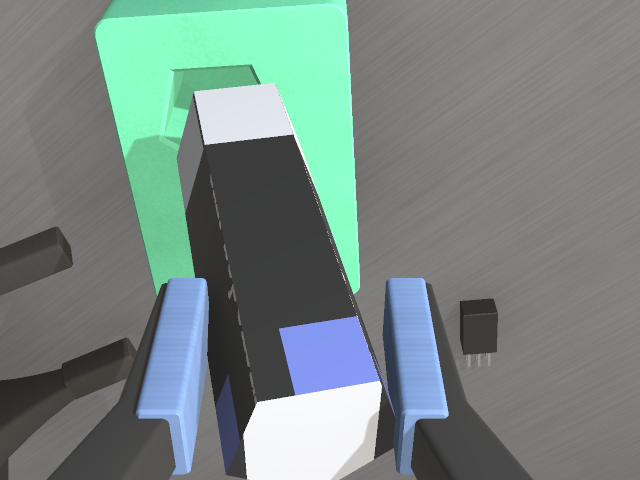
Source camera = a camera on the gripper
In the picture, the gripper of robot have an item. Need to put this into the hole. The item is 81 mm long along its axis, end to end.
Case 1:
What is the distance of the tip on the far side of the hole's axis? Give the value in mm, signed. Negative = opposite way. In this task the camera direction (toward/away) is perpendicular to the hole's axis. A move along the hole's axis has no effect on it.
-5.8
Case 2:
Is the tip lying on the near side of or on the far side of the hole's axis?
near side
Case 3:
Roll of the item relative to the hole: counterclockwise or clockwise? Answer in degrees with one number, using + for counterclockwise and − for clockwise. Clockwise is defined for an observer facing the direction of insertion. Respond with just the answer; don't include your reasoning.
-4
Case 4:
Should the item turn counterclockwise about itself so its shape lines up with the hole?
yes
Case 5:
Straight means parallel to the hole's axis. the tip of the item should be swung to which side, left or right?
right
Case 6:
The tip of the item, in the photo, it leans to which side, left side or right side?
left
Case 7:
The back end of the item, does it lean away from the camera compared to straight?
Yes
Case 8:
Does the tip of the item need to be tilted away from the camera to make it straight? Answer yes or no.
yes
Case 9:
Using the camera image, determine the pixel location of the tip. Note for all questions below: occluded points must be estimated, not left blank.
(237, 133)
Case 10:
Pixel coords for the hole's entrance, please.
(218, 118)
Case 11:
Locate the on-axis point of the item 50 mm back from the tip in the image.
(279, 292)
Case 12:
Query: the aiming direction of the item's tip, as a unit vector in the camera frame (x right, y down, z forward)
[-0.22, -0.66, 0.72]
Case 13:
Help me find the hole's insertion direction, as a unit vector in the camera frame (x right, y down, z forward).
[0.00, -0.58, 0.82]
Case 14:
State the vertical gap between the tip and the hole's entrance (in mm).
16.4 mm
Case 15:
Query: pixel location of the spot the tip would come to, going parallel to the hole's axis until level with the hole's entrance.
(243, 101)
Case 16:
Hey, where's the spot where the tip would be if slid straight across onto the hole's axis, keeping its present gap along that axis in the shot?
(211, 151)
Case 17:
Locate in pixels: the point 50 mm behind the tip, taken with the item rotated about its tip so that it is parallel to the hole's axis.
(214, 271)
